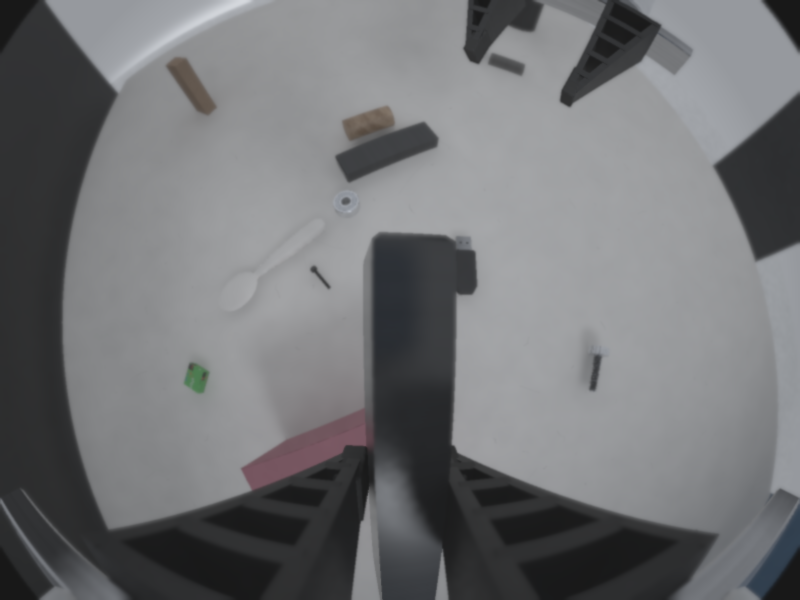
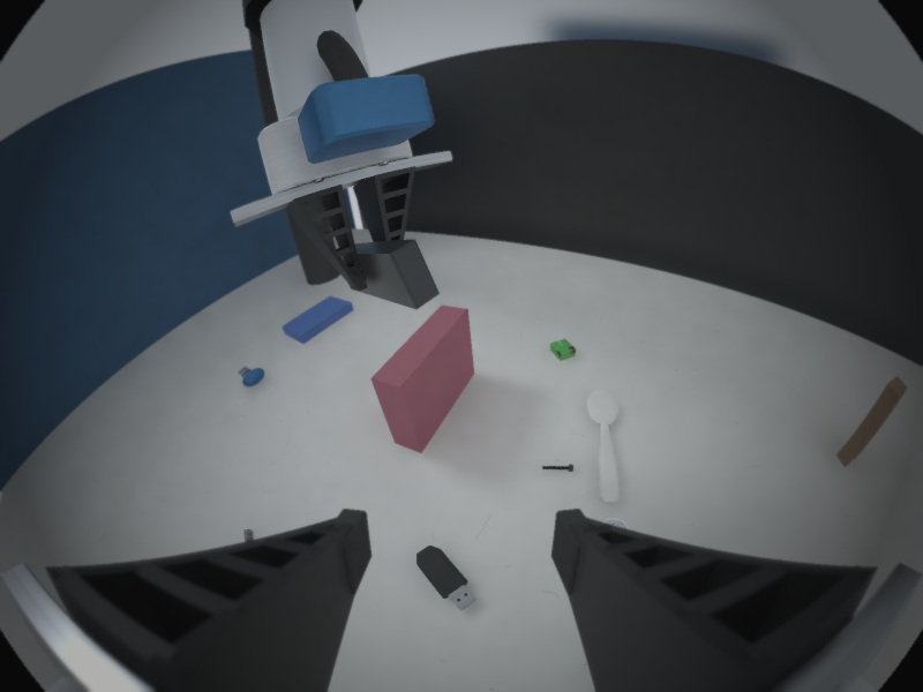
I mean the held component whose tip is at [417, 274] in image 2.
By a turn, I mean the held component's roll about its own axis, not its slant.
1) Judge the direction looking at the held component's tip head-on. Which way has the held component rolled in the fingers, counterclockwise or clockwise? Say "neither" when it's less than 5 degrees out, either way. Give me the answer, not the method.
counterclockwise
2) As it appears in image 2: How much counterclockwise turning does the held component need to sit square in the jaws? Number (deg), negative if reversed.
-10
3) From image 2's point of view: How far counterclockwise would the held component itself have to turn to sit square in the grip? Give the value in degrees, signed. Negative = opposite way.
-10
